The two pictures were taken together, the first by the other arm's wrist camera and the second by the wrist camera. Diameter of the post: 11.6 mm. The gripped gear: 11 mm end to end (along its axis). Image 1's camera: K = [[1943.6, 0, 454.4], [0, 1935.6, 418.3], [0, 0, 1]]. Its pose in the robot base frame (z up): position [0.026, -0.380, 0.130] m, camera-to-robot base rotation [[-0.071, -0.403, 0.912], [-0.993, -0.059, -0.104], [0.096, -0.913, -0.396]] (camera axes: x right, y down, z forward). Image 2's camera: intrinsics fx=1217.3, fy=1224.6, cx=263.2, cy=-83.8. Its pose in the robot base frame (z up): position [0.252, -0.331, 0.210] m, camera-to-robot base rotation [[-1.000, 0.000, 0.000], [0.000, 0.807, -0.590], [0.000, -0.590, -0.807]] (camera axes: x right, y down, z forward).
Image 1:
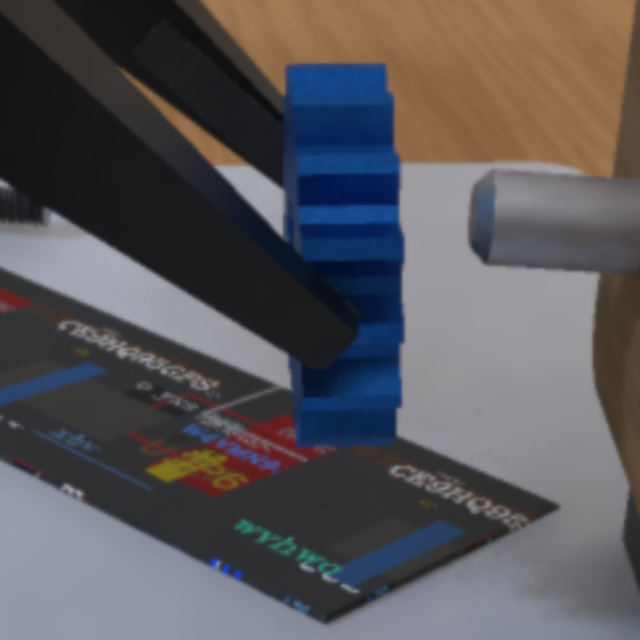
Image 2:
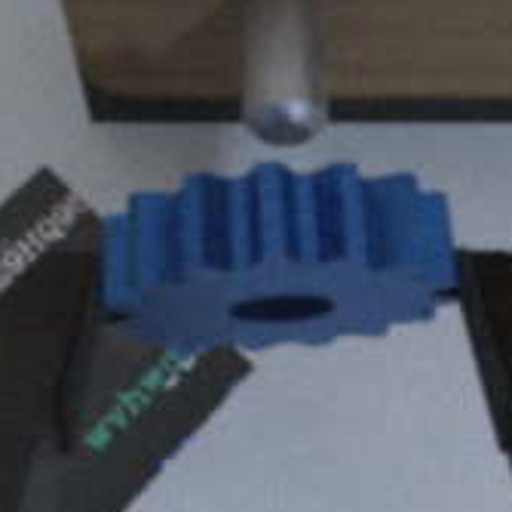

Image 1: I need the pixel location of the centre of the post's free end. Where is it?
[472, 215]

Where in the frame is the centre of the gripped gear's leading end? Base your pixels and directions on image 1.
[385, 255]

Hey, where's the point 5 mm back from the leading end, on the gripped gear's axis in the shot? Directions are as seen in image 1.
[344, 256]

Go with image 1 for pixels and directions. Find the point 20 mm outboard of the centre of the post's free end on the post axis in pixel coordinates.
[305, 204]

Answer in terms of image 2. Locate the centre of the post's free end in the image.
[285, 134]

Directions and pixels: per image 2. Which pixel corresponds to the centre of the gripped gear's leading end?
[276, 223]

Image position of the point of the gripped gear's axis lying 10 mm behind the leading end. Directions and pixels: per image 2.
[281, 298]

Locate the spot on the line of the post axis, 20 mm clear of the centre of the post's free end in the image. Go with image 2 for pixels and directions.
[286, 281]

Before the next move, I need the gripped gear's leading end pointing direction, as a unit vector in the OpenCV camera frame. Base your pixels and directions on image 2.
[-0.06, -0.85, 0.53]

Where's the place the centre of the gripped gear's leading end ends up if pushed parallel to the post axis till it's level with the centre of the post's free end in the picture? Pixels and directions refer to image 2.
[276, 154]

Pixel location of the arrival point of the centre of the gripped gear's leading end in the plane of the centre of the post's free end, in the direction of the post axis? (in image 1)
[466, 260]

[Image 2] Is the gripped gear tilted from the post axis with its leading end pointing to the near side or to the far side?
near side

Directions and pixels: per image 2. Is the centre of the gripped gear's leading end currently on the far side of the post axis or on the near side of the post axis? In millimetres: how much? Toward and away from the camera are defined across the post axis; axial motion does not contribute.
6 mm to the far side

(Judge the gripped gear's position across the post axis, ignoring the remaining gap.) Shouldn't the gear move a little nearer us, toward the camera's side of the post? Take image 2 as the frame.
Yes

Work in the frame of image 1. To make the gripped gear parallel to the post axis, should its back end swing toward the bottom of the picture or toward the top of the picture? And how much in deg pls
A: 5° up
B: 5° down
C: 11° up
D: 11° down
A

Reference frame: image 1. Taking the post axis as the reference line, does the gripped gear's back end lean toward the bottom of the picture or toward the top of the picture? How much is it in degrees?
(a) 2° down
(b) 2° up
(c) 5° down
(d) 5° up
c

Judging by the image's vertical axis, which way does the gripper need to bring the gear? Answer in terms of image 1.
Up

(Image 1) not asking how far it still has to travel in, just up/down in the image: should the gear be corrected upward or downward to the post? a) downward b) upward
b

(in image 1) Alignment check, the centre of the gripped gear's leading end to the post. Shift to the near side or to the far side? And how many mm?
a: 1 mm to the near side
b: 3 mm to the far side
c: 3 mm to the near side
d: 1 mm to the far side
c
